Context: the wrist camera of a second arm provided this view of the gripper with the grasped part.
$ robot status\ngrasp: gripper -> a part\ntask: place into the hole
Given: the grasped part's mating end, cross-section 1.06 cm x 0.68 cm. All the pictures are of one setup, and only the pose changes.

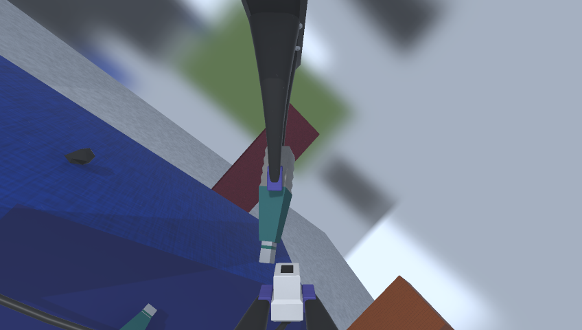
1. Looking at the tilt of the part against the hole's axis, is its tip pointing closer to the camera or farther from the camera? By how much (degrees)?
closer, 20°
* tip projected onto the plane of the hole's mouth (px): (266, 269)

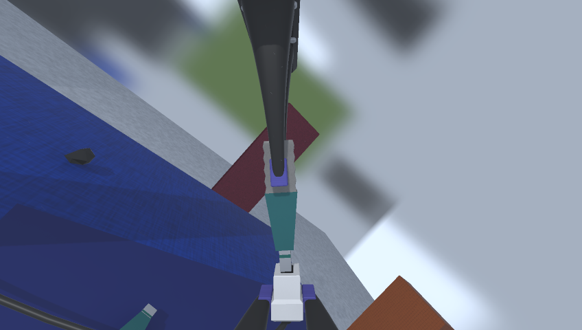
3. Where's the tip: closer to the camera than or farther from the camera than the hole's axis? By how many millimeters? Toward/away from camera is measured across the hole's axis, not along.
closer, 4 mm
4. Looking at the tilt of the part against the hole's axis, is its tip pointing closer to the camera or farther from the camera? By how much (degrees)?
0°
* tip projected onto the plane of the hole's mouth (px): (286, 271)

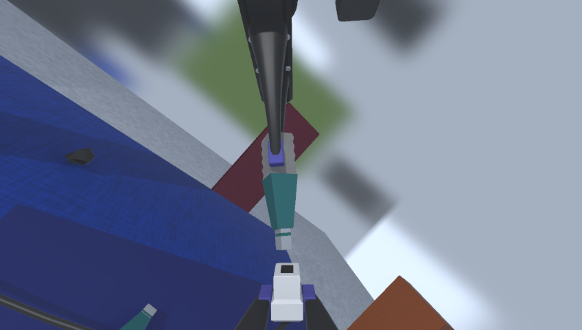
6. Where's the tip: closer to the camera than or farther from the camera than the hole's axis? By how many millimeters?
0 mm
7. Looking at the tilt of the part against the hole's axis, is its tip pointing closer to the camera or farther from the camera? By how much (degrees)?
closer, 16°
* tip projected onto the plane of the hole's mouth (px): (283, 269)

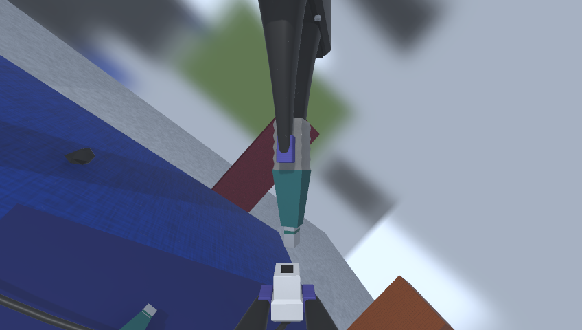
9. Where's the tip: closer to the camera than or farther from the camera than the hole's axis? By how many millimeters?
closer, 1 mm
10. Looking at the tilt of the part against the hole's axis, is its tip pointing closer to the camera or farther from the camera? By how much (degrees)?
farther, 1°
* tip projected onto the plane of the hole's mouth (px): (292, 269)

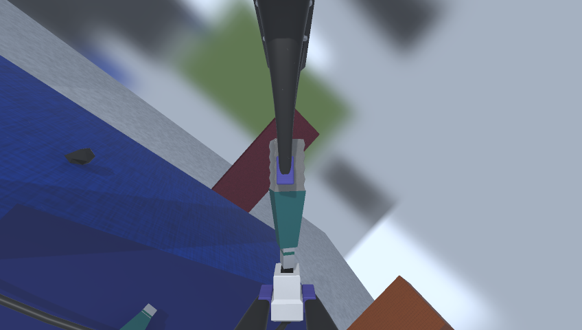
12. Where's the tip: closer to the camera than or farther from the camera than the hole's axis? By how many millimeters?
closer, 1 mm
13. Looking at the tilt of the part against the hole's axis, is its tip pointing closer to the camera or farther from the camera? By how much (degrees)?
farther, 3°
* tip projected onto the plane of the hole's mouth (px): (287, 269)

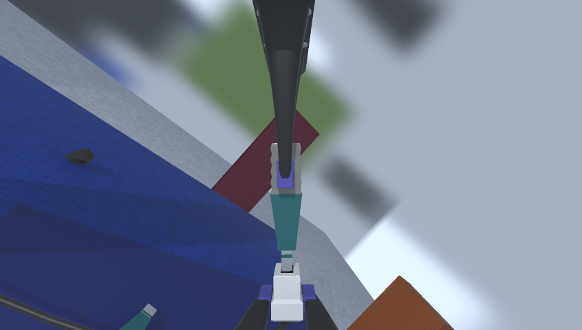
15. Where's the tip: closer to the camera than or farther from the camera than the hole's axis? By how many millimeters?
0 mm
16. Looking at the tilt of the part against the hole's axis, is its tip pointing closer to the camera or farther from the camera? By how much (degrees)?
0°
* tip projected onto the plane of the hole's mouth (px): (287, 268)

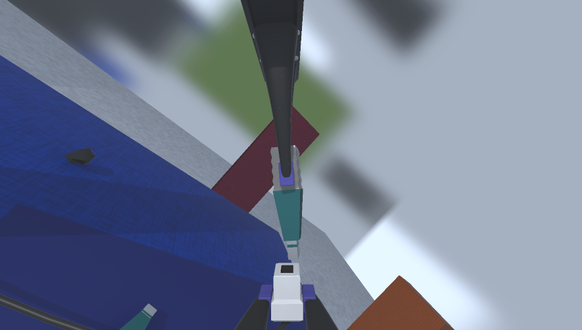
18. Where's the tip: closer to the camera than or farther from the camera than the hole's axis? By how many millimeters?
farther, 16 mm
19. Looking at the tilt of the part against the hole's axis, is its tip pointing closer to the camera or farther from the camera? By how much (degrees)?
closer, 5°
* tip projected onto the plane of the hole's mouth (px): (294, 259)

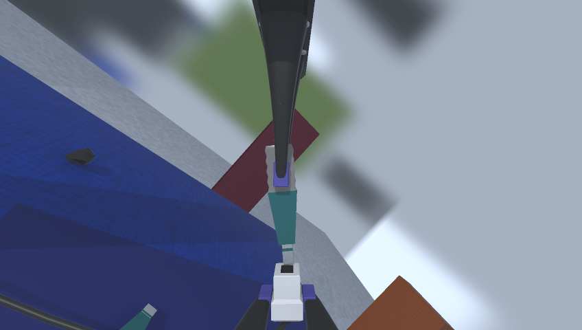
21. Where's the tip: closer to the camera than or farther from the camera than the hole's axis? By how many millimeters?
farther, 10 mm
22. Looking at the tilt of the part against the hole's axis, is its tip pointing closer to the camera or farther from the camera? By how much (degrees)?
closer, 2°
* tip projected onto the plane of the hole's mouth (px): (288, 262)
